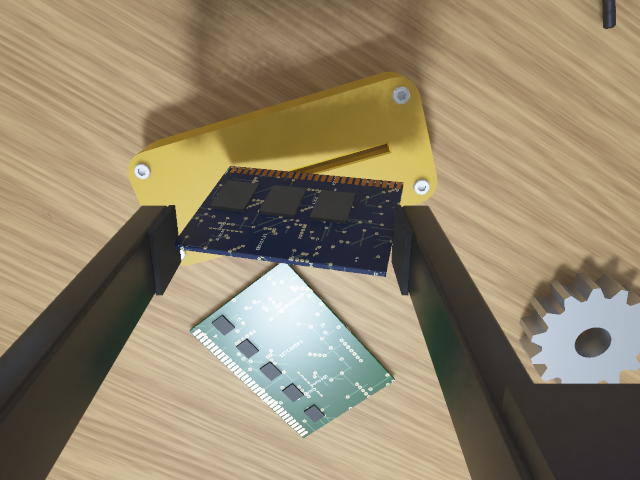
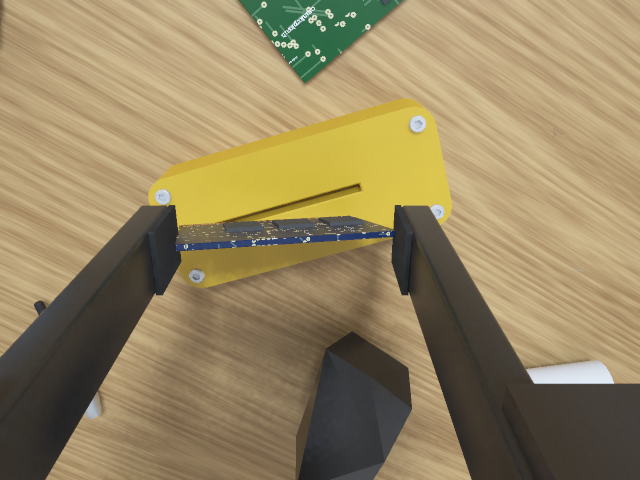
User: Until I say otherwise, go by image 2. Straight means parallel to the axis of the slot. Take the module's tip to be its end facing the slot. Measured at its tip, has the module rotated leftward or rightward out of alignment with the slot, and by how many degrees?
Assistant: Leftward, 10°
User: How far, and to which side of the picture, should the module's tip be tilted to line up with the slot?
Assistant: 10° to the right
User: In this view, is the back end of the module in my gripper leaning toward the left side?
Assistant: No
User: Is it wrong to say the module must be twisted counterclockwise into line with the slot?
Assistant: No
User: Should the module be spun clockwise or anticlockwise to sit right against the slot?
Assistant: anticlockwise
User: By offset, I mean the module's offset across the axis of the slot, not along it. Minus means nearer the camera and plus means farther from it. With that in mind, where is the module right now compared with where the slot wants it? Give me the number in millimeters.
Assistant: +1.7 mm
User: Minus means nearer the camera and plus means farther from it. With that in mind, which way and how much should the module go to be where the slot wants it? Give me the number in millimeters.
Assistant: -1.7 mm
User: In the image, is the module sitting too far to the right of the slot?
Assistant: No
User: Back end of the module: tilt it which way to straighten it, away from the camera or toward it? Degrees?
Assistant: Away from the camera, 18°
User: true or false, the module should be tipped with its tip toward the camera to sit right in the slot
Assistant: true
